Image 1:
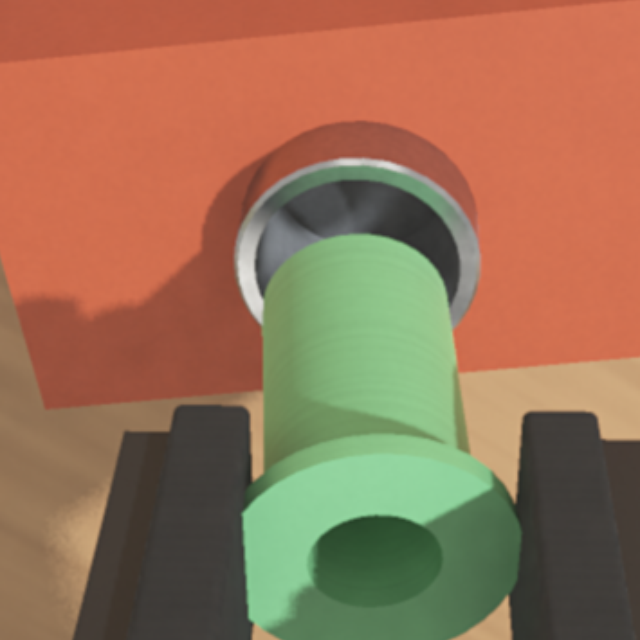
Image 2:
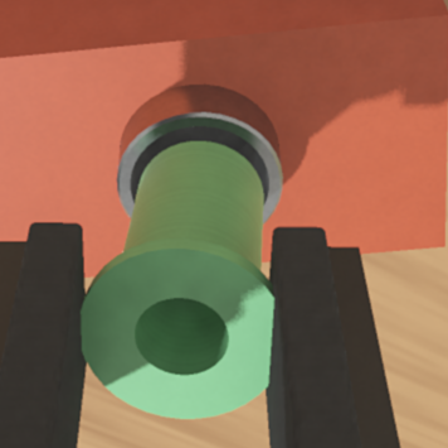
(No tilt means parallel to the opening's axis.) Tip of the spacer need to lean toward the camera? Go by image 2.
Yes

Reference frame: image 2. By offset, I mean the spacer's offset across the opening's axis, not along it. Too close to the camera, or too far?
Too close.

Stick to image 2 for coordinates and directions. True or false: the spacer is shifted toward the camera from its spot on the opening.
True

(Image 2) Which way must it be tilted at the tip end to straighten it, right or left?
left
